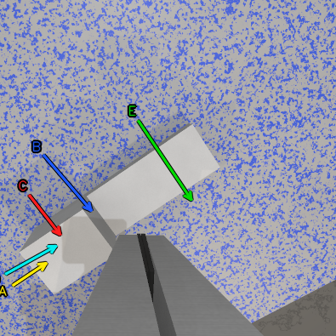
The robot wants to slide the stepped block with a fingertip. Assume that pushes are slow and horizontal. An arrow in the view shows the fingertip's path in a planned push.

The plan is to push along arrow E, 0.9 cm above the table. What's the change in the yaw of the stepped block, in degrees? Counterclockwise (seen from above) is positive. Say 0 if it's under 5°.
-33
